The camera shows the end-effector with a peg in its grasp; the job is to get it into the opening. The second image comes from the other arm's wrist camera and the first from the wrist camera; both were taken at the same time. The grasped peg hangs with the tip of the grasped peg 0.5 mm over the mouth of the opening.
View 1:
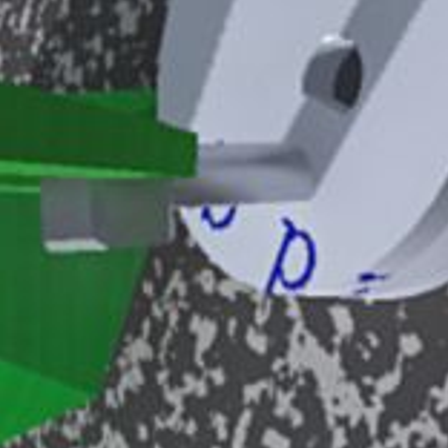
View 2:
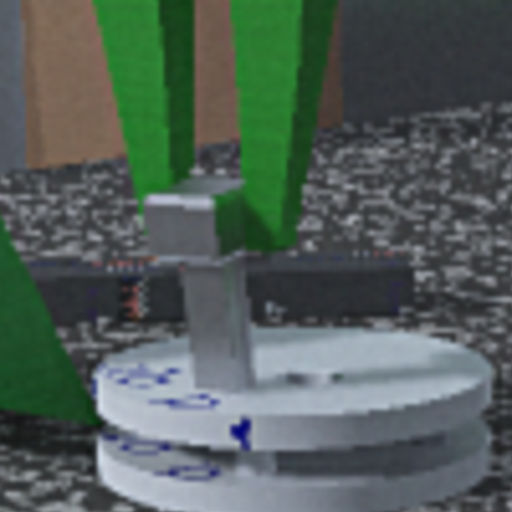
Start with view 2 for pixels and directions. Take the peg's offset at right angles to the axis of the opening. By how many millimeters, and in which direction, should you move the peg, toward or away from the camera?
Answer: 5.0 mm away from the camera
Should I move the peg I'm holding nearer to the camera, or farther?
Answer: I should move it farther.
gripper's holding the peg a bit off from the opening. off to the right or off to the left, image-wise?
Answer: to the left
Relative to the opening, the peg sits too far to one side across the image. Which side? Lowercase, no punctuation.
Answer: left
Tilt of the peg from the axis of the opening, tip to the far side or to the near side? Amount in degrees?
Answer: 6° to the far side
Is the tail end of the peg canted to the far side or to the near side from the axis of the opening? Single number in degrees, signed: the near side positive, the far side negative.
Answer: 6
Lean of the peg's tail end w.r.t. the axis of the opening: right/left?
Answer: left
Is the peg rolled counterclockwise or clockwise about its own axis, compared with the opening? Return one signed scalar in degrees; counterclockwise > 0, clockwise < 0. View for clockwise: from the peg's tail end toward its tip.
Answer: 27
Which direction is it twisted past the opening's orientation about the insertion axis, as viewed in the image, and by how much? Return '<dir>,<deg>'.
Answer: counterclockwise,27
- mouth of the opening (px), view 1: (331, 79)
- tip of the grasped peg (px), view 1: (287, 180)
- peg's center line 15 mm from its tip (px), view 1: (173, 184)
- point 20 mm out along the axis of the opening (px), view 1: (175, 46)
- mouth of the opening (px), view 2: (306, 378)
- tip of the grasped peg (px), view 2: (225, 385)
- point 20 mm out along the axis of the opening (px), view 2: (304, 233)
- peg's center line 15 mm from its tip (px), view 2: (213, 278)
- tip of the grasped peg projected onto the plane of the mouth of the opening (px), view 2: (225, 388)
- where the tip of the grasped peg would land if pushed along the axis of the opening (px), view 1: (290, 181)
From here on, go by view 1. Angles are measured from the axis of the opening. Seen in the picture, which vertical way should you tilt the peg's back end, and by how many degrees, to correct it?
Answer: Up, 7°
